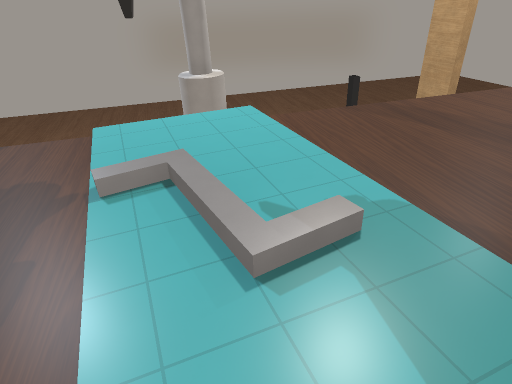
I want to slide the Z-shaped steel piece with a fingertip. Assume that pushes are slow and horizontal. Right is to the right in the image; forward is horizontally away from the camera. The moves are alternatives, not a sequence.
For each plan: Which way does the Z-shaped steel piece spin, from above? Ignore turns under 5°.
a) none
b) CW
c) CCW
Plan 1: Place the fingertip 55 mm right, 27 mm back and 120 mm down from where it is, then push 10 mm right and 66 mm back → c
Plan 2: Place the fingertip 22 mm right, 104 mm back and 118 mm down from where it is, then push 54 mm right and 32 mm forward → b
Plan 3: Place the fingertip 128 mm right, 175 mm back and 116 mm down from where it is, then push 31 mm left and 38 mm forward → a
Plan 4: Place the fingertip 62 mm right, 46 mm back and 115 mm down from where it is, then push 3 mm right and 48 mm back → c
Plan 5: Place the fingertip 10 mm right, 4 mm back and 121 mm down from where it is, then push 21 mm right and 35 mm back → a
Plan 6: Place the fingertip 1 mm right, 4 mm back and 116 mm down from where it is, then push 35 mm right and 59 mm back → a
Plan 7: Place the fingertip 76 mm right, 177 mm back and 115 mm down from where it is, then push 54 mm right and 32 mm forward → c
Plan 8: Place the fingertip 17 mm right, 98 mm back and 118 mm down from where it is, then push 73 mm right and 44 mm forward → b
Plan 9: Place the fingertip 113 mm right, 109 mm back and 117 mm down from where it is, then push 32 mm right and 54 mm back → b
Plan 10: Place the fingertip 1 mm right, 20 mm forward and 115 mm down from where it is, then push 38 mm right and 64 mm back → a
